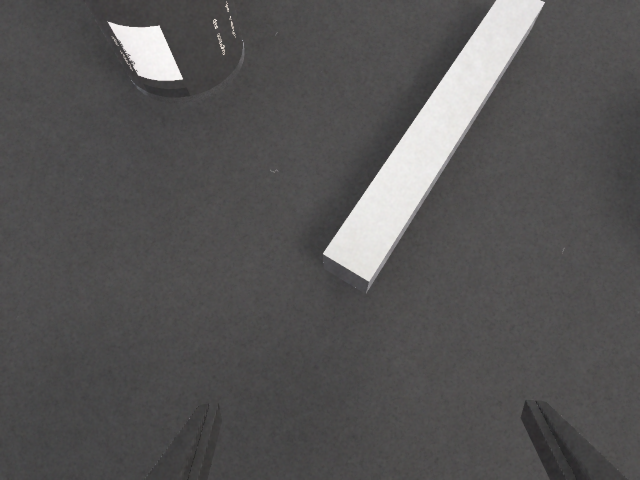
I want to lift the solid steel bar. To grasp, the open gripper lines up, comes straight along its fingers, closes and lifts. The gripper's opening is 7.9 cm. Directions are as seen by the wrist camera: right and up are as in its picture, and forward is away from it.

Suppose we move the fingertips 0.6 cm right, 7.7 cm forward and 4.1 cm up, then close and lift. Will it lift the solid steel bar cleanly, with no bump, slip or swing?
No
